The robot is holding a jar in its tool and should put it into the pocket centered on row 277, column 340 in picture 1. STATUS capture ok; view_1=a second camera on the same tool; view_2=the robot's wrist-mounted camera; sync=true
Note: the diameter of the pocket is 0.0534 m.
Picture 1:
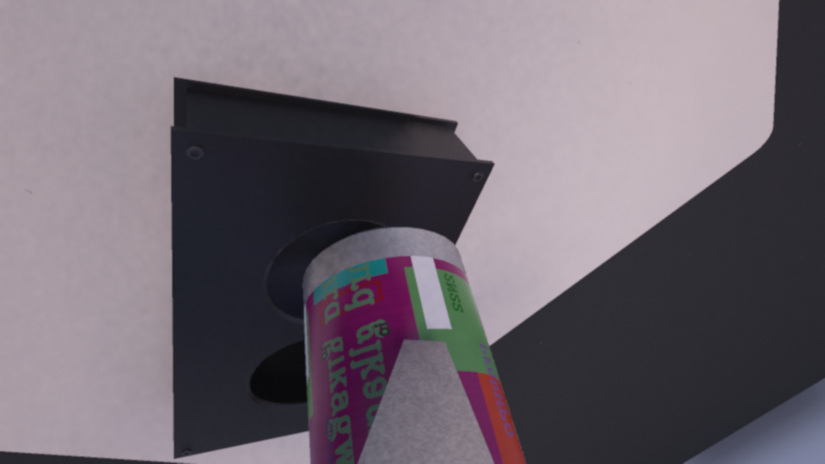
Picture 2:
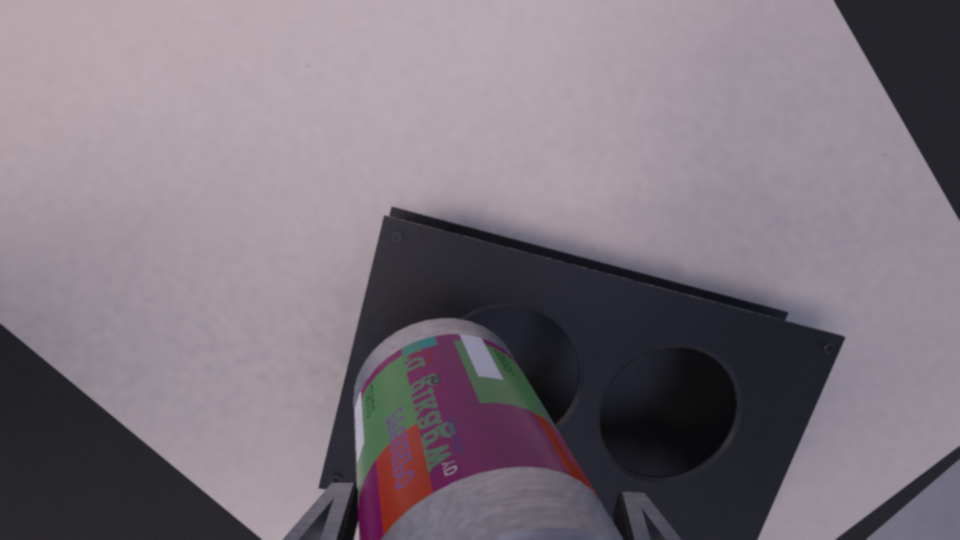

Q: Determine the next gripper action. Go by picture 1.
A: Tilt the jar's back end 11° right and 7° to the near side, pivoting on its leading end. Move the jar 14.2 mm left and 22.0 mm to the far side. Then guide it straight in.
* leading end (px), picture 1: [383, 272]
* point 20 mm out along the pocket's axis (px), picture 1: [354, 318]
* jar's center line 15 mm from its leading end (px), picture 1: [391, 315]
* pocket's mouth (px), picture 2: [506, 379]
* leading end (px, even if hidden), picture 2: [437, 388]
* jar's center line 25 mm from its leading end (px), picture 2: [454, 444]
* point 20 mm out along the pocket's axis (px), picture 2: [515, 406]
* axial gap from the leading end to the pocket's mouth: 23.9 mm
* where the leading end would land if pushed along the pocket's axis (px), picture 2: [436, 357]
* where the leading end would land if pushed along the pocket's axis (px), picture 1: [362, 223]
